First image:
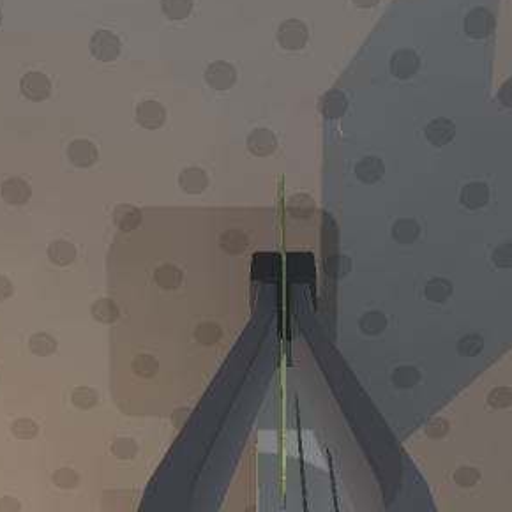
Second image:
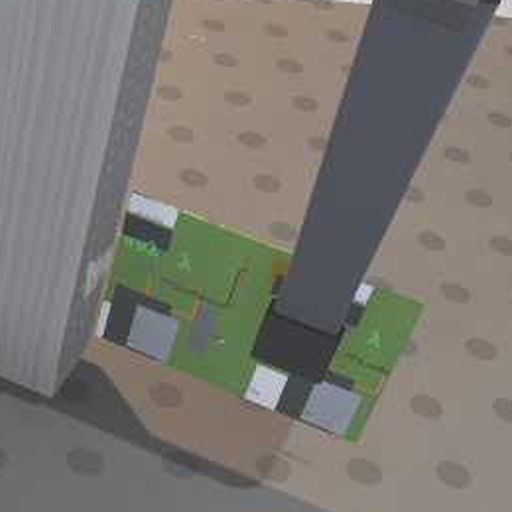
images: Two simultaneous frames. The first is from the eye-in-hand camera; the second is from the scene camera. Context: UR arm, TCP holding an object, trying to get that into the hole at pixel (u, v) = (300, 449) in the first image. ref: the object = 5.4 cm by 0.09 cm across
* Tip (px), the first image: (283, 440)
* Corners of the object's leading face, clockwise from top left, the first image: (281, 387), (284, 387), (285, 506), (282, 506)
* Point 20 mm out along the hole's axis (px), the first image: (300, 400)
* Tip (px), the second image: (112, 266)
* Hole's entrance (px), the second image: (94, 271)
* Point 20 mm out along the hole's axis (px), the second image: (157, 296)
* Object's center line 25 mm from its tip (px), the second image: (190, 297)
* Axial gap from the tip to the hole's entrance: 4 mm
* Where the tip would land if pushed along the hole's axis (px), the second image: (101, 261)
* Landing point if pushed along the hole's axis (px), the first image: (283, 448)

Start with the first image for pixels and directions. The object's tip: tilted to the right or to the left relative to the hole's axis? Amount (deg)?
0°

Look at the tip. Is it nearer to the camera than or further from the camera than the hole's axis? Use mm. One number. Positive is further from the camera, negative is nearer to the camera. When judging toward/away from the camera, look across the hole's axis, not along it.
0

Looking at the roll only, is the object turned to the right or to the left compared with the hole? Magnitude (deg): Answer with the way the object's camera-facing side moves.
Left, 2°

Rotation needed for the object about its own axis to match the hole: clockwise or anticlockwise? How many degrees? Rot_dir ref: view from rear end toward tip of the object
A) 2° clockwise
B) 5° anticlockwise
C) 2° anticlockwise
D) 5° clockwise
C

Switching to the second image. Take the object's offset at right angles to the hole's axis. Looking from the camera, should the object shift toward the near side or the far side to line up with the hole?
Near side

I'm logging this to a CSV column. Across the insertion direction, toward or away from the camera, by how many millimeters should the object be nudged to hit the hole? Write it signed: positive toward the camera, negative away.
5
